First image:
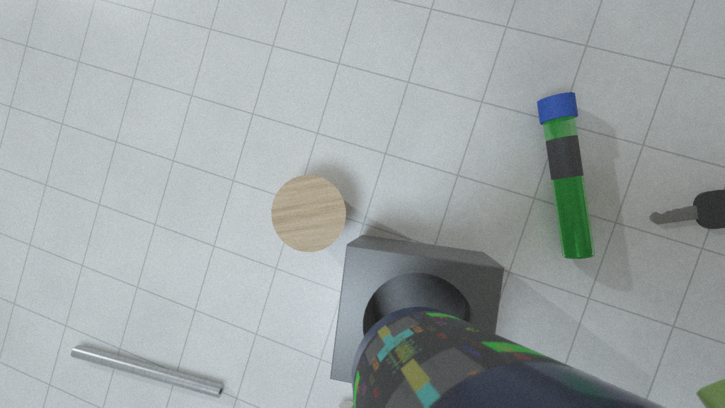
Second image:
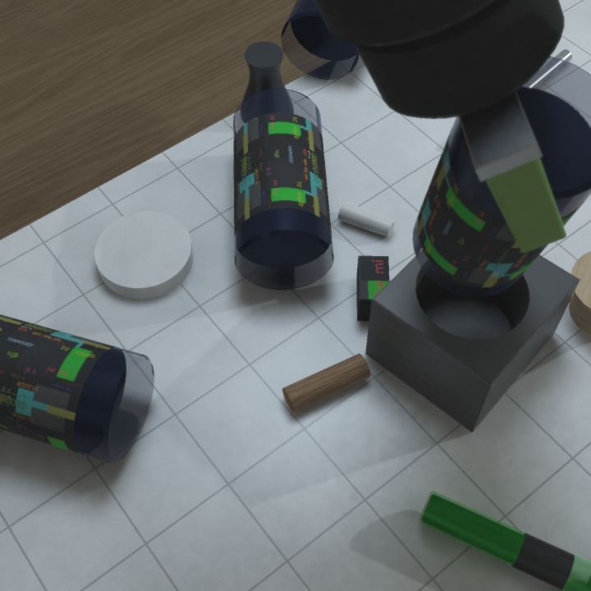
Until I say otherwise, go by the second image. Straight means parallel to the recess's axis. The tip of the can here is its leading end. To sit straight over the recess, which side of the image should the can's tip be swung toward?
Right
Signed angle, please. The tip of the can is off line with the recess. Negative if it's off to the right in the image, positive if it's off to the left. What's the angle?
7°
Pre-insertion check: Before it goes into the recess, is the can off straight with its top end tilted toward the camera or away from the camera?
Its top end is tilted 15° toward the camera.
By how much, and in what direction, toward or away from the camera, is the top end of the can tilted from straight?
15° toward the camera
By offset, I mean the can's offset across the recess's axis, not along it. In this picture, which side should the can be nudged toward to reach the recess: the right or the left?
It should be nudged toward the right.
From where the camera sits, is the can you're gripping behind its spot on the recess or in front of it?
Behind
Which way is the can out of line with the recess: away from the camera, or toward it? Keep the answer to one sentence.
It is out of line away from the camera.
